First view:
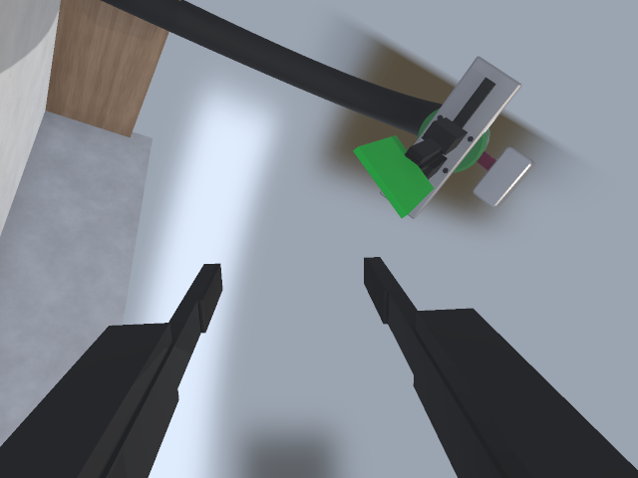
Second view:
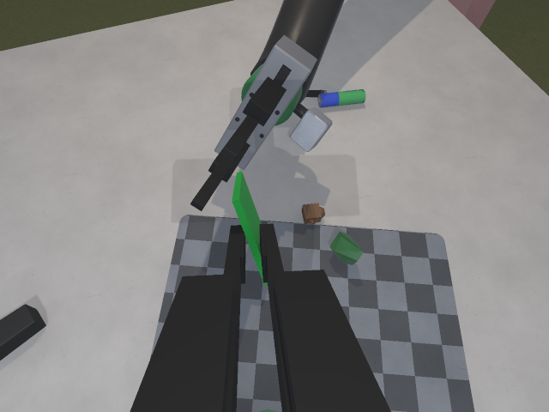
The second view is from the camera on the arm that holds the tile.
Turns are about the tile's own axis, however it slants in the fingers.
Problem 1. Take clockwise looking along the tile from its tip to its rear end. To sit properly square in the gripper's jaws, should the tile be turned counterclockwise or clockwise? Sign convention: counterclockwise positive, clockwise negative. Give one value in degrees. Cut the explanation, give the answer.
18
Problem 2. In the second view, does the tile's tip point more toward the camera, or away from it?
away
